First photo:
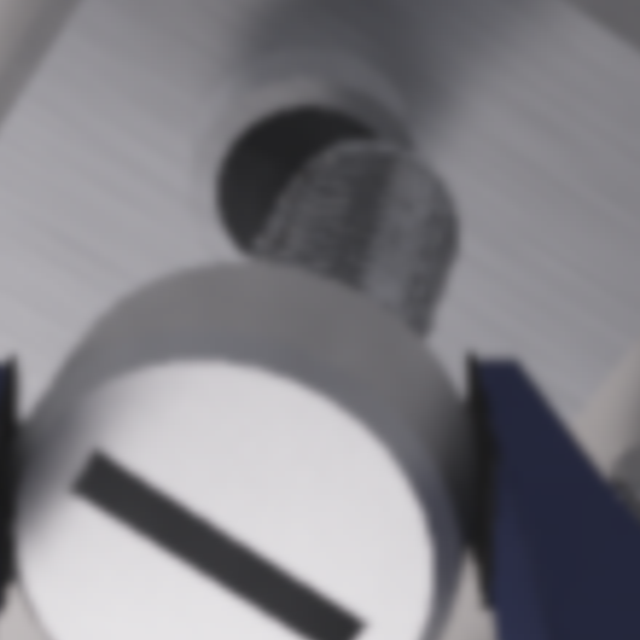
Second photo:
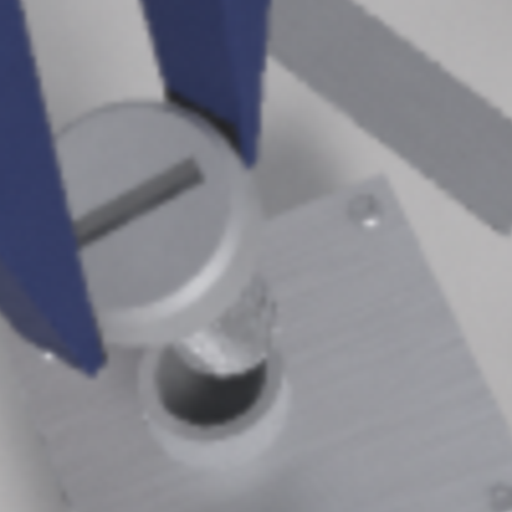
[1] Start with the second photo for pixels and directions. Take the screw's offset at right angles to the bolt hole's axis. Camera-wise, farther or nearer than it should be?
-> Farther

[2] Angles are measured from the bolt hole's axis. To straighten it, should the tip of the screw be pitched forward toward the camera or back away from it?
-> The tip should be pitched forward toward the camera.

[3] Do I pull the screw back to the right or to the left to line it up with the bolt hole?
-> left

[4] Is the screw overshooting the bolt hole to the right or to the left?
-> right

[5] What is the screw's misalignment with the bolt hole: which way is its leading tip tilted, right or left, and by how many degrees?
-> Right, 9 degrees
